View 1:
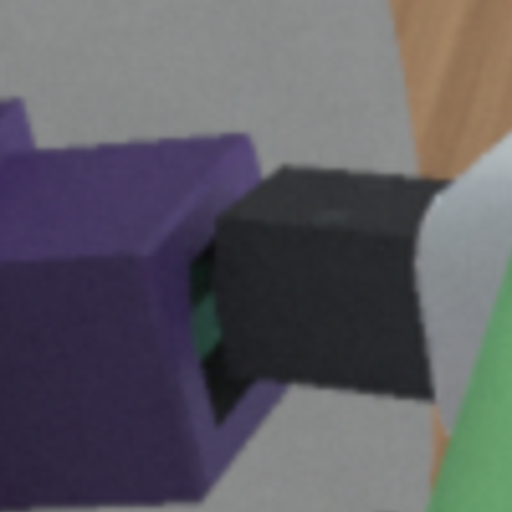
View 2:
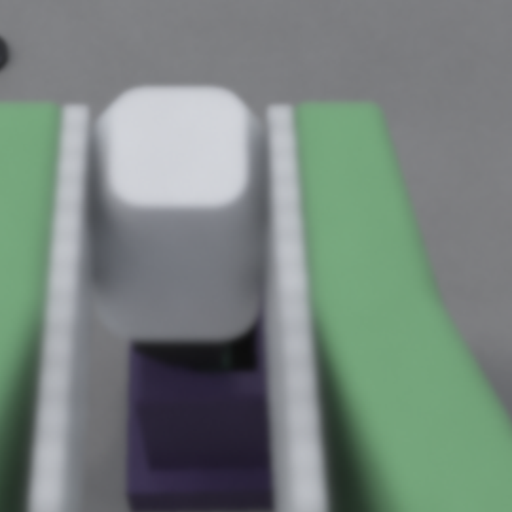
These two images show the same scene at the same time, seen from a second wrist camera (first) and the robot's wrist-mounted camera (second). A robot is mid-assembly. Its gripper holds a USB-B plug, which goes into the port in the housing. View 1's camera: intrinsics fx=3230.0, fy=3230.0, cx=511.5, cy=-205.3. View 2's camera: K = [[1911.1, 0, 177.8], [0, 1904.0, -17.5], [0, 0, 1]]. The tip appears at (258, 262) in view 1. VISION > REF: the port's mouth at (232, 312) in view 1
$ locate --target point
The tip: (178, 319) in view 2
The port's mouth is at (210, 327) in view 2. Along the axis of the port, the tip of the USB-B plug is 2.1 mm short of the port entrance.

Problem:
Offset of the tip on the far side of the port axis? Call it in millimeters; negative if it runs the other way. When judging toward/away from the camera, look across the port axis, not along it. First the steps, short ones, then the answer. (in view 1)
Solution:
View 1: tip at (258, 262), port at (232, 312)
View 2: tip at (178, 319), port at (210, 327)
Let g be the gap along the axis, d the offset away from view 1's camera, and s the offset downward in view 1
s ≈ -2.2 mm
In view 1 it looks 1.3 mm out along the axis: 0.9 g + 0.44 d = 1.3
In view 2 it looks -2.5 mm across the axis (right is positive): 0.52 d + 0.85 s = -2.5
Solving: g = 2.0 mm, d = -1.2 mm
So: -1.2

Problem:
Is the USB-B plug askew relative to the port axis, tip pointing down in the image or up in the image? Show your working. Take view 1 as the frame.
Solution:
Tip at (258, 262)
10 mm back along its center line: (448, 283)
If it were straight, that would be at (461, 249)
The difference has a component of 33.6 px down in the image
At about 22.88 px/mm, that's 33.6 / 22.88 = 1.5 mm
Its back end leans asin(1.5 / 10) = 9° that way, so its tip points up in the image
So: Up

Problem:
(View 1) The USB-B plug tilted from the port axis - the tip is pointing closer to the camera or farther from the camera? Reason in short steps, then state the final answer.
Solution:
If it were straight, the USB-B plug would be seen about 64° from end-on
It's seen about 57° from end-on
Its back end leans 64 - 57 = 7° closer to the camera, so its tip points farther from the camera
So: Farther

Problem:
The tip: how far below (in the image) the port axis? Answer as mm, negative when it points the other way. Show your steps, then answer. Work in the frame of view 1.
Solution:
Tip at (258, 262), port at (232, 312)
Gap along the axis ≈ 2.1 mm
Pushed straight in, it lands at (217, 265)
Its miss has a component of 47.5 px up in the image
Scale that way ≈ 22.05 px/mm
Offset = 47.5 / 22.05 = 2.2 mm
So: -2.2
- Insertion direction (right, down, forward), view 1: [-0.93, 0.11, 0.35]
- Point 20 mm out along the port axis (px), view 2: (192, 197)
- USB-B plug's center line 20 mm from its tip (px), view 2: (178, 229)
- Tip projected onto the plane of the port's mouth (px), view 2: (180, 332)

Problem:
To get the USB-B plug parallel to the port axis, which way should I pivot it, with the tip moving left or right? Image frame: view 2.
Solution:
Right

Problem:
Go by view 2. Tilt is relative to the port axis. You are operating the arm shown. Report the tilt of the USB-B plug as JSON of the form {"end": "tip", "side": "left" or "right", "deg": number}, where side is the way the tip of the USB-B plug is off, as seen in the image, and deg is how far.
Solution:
{"end": "tip", "side": "left", "deg": 3}
